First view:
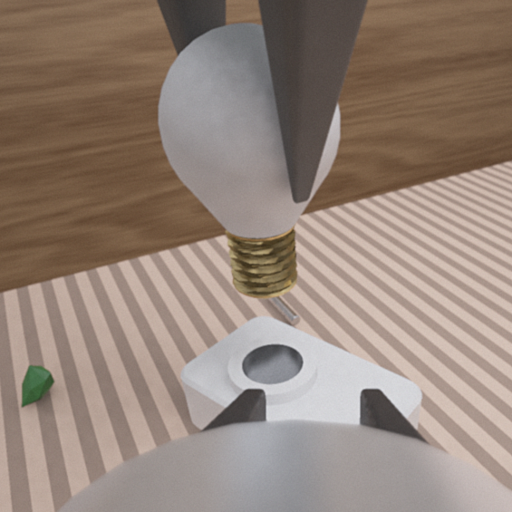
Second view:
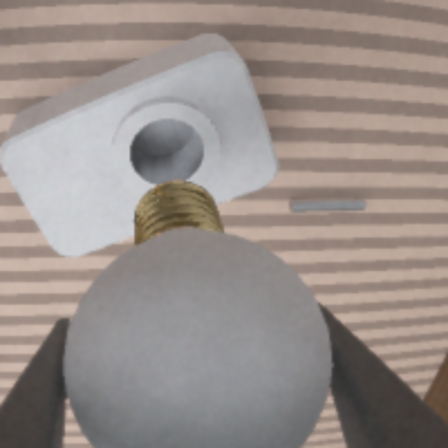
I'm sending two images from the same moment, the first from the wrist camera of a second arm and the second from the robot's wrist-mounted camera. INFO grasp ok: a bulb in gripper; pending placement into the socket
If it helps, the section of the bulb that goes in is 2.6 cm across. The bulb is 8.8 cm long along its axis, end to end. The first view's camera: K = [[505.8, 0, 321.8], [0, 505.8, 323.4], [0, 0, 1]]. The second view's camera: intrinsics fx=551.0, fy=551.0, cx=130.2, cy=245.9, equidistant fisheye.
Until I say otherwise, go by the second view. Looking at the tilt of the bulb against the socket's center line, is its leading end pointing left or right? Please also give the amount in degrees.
1° right
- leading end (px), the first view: [265, 281]
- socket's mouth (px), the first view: [272, 363]
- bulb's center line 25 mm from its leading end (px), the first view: [260, 223]
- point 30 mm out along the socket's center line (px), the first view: [267, 308]
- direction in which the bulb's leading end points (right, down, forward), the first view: [0.01, 0.79, 0.61]
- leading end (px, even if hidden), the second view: [175, 215]
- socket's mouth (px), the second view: [166, 153]
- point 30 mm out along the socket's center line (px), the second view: [175, 193]
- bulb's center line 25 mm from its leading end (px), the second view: [183, 266]
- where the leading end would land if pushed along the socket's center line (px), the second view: [163, 153]
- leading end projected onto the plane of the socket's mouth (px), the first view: [273, 364]
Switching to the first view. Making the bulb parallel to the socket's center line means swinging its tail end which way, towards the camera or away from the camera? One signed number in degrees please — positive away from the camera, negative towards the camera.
+1
